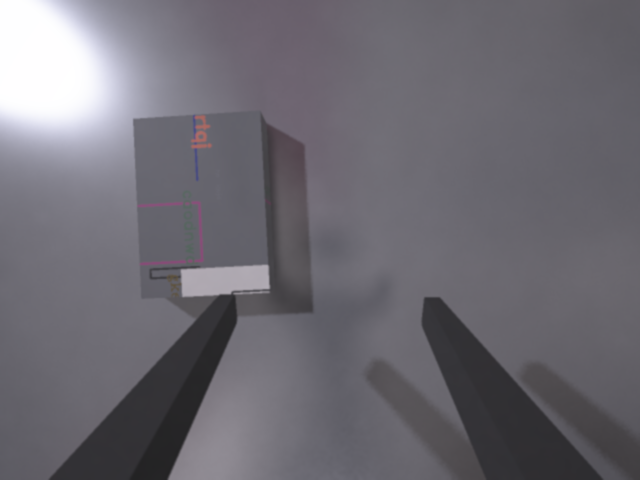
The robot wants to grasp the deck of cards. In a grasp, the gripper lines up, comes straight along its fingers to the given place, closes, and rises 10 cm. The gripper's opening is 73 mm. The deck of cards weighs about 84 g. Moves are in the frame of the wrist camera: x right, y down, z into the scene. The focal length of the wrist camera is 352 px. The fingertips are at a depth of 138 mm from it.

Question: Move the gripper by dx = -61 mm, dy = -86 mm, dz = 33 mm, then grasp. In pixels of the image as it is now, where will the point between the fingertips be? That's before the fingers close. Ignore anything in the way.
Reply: (201, 119)

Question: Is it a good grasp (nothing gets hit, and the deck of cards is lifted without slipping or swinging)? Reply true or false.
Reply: false

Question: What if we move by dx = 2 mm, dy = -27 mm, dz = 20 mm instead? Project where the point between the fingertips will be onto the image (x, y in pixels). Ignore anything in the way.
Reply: (333, 240)

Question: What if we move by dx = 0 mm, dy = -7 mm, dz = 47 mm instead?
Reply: (326, 278)

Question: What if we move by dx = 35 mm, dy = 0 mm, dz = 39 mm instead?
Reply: (395, 293)

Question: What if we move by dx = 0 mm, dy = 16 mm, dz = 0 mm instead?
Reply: (328, 350)

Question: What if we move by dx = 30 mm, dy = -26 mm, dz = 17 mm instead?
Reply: (395, 242)

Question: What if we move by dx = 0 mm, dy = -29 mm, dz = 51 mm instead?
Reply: (326, 236)

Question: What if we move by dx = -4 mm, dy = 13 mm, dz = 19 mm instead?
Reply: (319, 330)
